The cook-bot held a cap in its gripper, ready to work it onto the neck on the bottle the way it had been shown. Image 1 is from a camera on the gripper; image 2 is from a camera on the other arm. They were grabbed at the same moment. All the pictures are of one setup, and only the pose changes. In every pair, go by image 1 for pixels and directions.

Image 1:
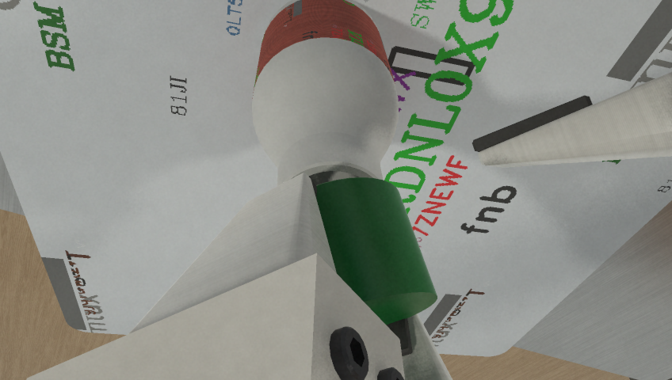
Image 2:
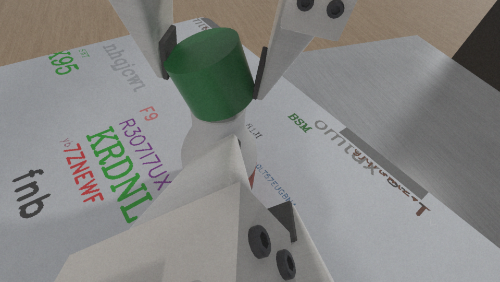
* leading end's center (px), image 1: (334, 213)
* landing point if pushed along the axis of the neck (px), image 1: (332, 194)
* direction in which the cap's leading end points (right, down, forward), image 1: [-0.24, -0.85, 0.47]

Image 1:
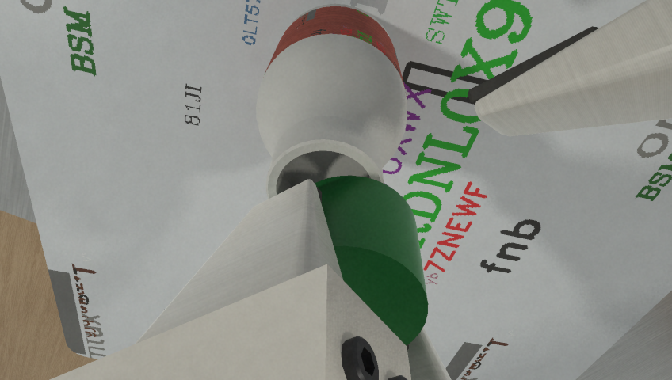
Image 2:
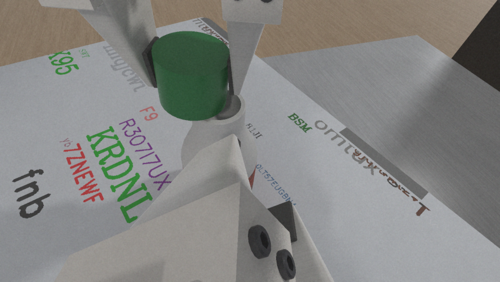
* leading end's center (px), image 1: (350, 231)
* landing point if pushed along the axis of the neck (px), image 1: (350, 227)
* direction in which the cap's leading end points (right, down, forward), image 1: [0.07, -0.53, 0.85]

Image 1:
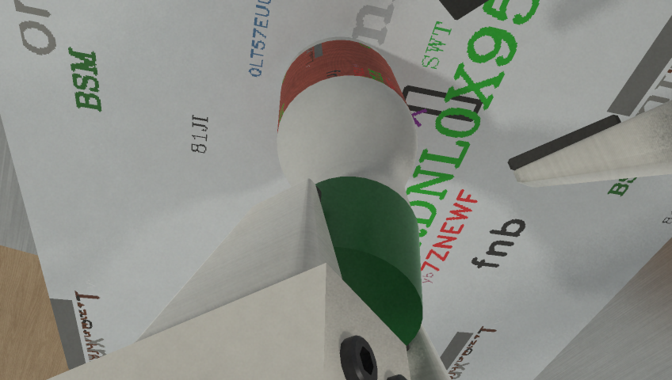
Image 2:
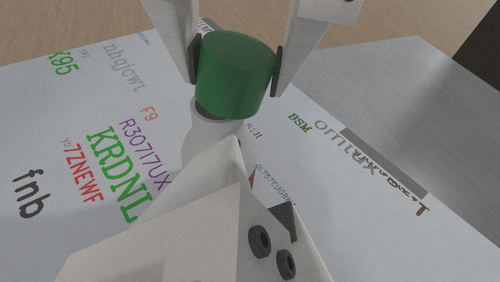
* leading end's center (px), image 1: (352, 232)
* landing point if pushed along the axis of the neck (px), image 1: (350, 220)
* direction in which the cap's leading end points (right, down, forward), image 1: [0.13, -0.53, 0.84]
